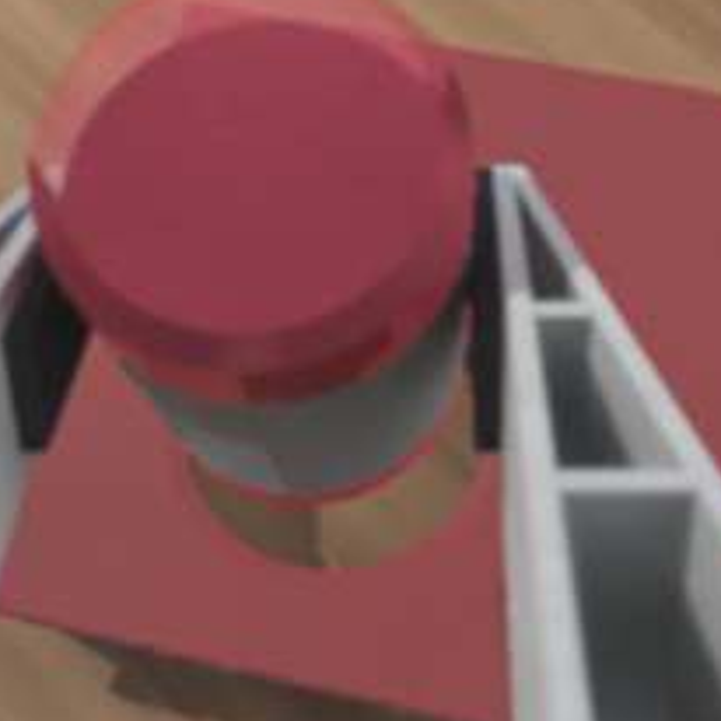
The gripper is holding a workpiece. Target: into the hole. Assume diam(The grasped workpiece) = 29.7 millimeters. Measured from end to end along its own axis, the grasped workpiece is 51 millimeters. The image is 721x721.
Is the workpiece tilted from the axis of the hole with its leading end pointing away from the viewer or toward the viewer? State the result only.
away

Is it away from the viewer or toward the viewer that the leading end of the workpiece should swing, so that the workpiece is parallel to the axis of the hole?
toward

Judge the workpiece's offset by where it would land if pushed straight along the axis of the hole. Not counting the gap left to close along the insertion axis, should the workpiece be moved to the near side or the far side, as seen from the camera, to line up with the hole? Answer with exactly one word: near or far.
far

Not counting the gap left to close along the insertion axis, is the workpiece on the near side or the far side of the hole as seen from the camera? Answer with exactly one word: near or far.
near

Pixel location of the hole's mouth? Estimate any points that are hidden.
x=335, y=413

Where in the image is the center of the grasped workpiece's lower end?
x=311, y=358

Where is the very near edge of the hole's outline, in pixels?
x=383, y=557

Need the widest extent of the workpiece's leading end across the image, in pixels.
263 px

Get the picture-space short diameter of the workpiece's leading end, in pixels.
249 px

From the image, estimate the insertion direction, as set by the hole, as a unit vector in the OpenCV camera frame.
[0.04, 0.43, 0.90]

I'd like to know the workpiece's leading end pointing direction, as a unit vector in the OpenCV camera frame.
[0.00, 0.37, 0.93]

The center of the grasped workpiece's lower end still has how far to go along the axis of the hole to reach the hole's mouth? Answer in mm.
31 mm

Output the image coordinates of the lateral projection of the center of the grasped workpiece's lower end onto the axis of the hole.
x=303, y=317

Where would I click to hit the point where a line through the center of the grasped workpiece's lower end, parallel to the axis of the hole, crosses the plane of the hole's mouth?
x=342, y=448
